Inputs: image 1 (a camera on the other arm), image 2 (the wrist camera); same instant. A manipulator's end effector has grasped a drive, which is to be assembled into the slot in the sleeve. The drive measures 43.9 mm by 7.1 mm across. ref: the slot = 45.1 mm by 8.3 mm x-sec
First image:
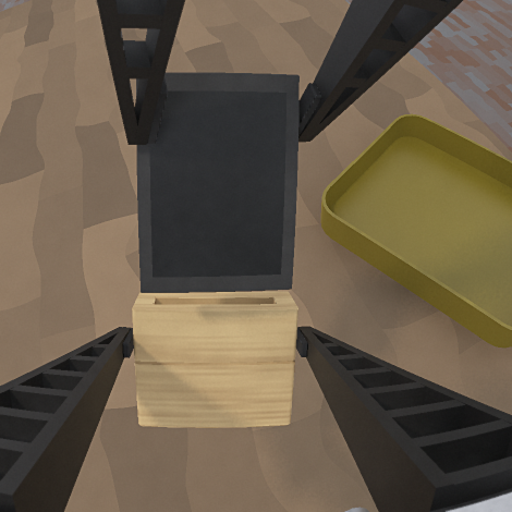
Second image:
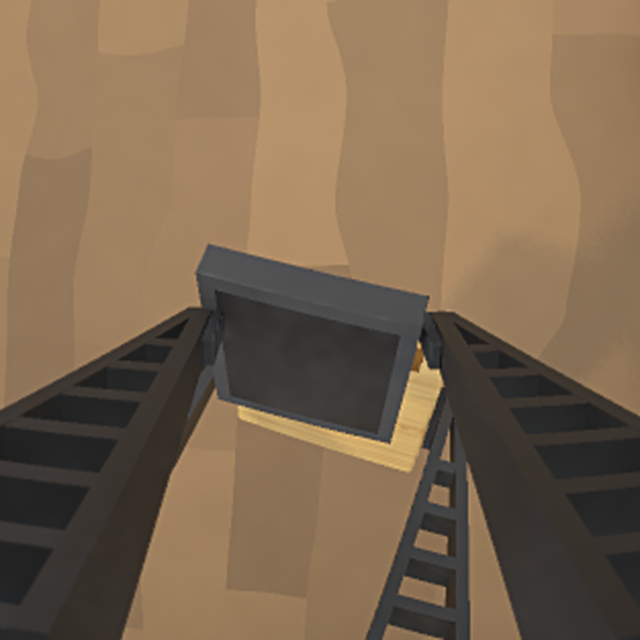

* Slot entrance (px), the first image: x=214, y=300
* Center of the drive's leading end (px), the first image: x=216, y=287
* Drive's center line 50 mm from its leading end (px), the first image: x=217, y=115
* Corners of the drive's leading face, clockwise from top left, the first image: x=142, y=284, x=286, y=281, x=291, y=289, x=140, y=293
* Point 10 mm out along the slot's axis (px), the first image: x=215, y=275
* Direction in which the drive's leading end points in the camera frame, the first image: [0.00, 0.99, 0.16]
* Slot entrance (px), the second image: x=346, y=338
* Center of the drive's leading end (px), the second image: x=307, y=410
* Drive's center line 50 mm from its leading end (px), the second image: x=310, y=314
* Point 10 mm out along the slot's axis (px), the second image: x=348, y=319
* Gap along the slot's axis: 1.52 cm
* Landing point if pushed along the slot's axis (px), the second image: x=304, y=437
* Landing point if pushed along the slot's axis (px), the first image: x=216, y=335
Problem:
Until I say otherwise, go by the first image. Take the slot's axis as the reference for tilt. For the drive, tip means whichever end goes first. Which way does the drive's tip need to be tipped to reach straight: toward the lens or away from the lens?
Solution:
Toward the lens, by 6°.
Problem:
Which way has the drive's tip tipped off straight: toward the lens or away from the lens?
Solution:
Away from the lens, by 6°.
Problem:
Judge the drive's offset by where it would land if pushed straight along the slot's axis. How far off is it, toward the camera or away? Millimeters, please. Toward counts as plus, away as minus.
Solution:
+34.2 mm
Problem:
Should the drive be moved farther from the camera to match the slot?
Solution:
Yes
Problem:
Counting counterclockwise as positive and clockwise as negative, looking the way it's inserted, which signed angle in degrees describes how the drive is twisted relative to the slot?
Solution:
4°
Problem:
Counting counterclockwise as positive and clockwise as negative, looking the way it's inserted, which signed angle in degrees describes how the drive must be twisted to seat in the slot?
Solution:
-4°
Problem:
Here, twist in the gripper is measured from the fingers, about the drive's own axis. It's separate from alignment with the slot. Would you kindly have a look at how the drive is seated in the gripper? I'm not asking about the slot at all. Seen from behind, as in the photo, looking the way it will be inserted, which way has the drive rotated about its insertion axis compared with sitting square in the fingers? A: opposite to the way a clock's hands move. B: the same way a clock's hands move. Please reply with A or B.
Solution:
B
